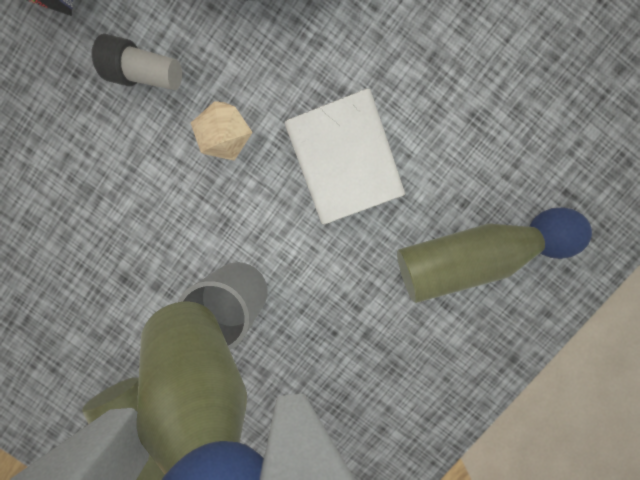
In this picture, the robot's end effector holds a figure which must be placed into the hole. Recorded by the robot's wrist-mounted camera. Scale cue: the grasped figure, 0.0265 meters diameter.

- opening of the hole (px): (211, 317)
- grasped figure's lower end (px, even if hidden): (181, 334)
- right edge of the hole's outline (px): (244, 318)
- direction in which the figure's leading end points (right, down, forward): [-0.45, -0.20, 0.87]
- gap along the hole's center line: 13 mm
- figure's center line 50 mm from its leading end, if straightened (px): (78, 429)
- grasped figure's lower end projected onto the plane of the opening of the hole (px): (195, 321)

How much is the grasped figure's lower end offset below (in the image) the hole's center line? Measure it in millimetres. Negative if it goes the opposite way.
2

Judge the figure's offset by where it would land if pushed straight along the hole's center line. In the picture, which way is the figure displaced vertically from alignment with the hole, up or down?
Down

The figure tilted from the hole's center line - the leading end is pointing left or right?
left

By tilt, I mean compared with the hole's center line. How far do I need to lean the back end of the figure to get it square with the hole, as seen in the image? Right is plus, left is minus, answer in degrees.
-29°

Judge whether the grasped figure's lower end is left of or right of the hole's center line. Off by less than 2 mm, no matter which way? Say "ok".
left

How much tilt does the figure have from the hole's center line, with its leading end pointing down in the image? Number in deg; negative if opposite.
-5
